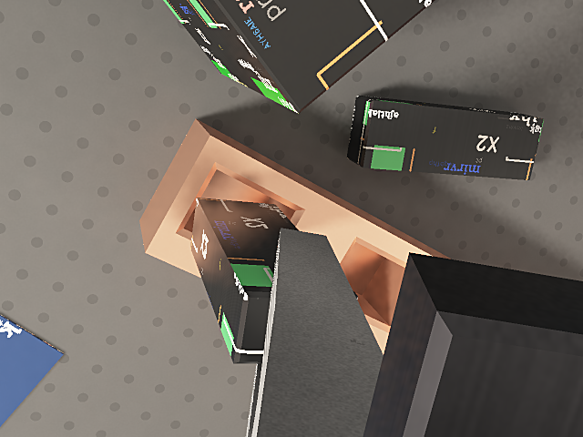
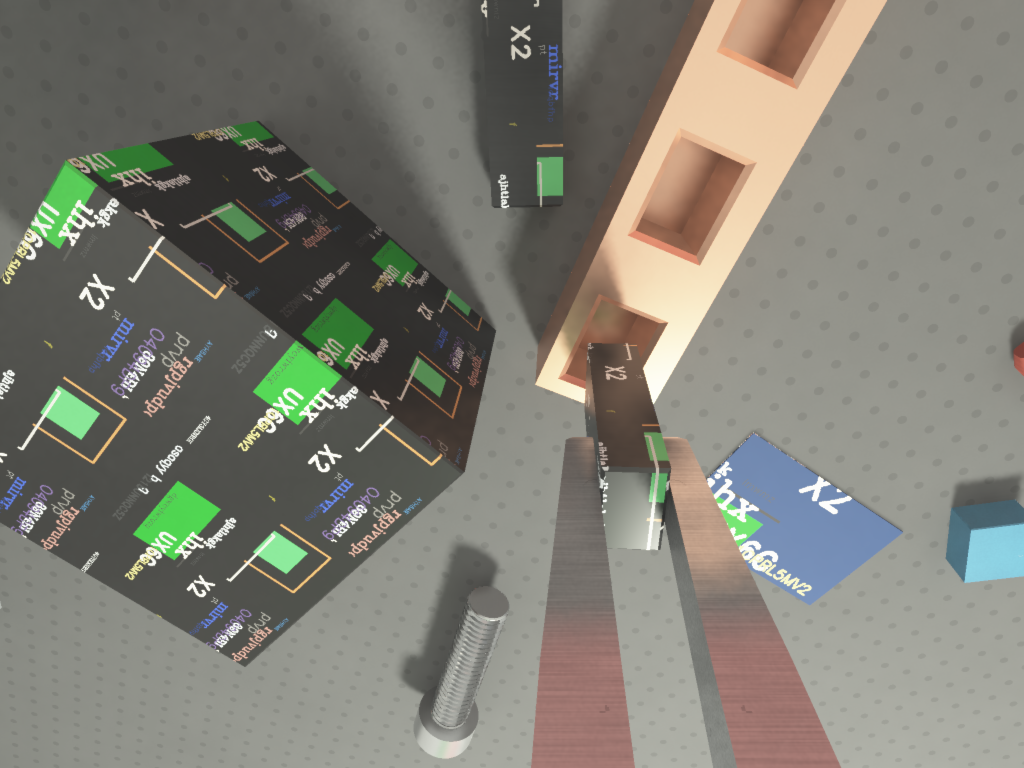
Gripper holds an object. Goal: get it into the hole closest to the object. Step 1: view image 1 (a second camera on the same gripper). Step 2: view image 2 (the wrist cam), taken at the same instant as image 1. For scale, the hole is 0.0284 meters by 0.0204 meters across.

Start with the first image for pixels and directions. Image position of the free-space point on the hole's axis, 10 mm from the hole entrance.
(248, 231)
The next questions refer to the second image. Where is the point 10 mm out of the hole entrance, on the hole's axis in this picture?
(614, 364)
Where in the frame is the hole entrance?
(611, 351)
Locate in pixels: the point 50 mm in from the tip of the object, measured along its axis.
(624, 465)
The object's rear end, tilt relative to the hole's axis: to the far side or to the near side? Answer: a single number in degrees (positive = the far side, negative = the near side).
0
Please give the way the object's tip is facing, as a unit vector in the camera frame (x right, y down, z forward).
[0.06, -0.46, 0.89]
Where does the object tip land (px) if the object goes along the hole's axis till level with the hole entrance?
(607, 364)
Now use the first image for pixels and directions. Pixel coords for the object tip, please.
(232, 225)
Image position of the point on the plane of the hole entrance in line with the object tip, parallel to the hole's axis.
(227, 216)
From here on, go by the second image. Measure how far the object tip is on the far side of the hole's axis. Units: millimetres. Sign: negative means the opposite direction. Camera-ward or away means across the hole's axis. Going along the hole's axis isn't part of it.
4.3
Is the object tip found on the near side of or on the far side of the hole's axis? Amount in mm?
Far side, 4.3 mm
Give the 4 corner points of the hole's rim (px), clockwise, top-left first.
(601, 301), (660, 325), (621, 397), (565, 376)
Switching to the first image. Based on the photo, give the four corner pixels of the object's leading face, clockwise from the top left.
(198, 199), (271, 206), (264, 249), (193, 244)
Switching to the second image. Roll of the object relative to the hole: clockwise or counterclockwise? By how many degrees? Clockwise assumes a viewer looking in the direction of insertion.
Counterclockwise, 22°
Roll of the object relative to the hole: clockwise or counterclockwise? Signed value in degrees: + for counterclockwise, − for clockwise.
22
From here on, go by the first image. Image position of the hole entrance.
(241, 221)
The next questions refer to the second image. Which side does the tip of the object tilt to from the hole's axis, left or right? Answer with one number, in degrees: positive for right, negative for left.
0
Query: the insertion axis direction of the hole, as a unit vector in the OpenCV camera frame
[0.06, -0.46, 0.89]
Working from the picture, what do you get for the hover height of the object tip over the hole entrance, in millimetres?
8.5 mm
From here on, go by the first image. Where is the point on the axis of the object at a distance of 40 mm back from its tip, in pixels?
(264, 276)
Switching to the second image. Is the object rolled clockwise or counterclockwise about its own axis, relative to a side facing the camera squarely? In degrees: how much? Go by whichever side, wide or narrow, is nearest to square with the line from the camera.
Clockwise, 12°
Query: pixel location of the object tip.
(609, 375)
